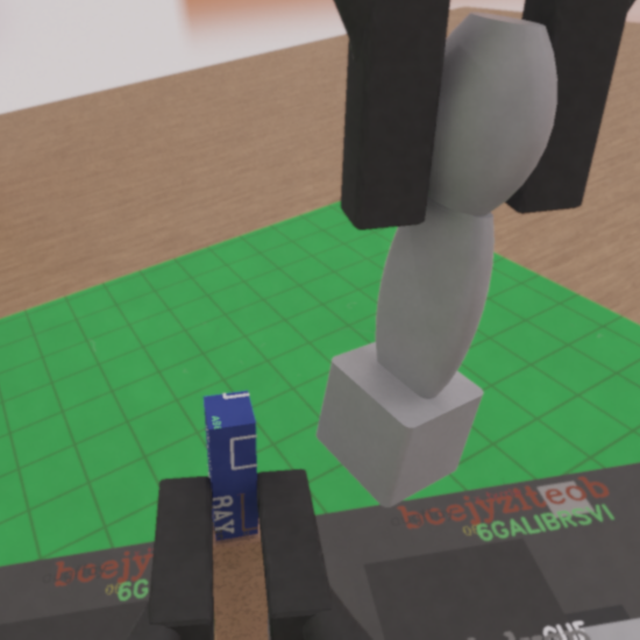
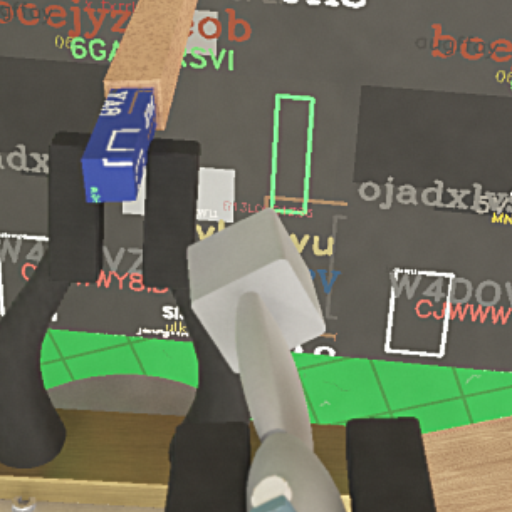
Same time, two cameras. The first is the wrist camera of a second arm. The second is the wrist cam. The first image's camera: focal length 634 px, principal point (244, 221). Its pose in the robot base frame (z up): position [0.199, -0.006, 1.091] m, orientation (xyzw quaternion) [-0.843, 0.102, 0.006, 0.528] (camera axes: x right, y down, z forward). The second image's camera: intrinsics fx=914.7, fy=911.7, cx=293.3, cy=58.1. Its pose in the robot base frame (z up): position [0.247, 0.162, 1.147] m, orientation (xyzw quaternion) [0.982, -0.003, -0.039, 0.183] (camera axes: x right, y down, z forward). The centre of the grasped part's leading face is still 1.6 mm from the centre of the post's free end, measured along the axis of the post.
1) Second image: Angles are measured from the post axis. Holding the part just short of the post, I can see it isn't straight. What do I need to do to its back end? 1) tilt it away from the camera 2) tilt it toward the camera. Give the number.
1
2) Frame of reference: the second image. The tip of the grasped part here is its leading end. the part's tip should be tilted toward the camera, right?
yes
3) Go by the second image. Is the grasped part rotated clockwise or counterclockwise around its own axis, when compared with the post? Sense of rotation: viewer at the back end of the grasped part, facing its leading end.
counterclockwise
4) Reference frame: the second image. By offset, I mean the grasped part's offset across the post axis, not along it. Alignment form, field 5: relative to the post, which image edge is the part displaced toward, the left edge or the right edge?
Right edge
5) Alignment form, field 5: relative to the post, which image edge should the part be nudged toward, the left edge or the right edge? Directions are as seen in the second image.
Left edge
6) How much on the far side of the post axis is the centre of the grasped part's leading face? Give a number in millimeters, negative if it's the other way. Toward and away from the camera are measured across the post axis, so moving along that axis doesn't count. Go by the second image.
11
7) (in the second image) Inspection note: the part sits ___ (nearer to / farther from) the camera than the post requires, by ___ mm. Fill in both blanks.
Farther from, 11 mm
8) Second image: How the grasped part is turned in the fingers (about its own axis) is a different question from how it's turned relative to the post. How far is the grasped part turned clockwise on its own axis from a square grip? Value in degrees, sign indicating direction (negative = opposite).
-24
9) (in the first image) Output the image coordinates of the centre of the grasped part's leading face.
(385, 451)
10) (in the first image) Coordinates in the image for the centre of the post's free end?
(228, 409)
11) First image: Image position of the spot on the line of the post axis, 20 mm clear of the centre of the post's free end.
(224, 321)
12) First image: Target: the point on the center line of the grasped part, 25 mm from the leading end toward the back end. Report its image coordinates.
(419, 329)
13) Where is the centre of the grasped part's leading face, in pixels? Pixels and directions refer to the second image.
(249, 261)
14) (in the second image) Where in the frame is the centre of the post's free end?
(109, 180)
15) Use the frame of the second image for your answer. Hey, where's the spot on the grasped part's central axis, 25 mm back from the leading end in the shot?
(267, 353)
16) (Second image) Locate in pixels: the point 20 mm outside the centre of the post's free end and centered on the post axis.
(87, 244)
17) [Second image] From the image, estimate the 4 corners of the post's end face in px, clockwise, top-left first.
(81, 159), (131, 157), (136, 201), (86, 202)
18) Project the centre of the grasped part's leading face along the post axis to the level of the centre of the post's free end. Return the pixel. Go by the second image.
(249, 256)
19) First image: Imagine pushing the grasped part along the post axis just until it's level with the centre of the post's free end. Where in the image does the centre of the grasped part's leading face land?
(384, 459)
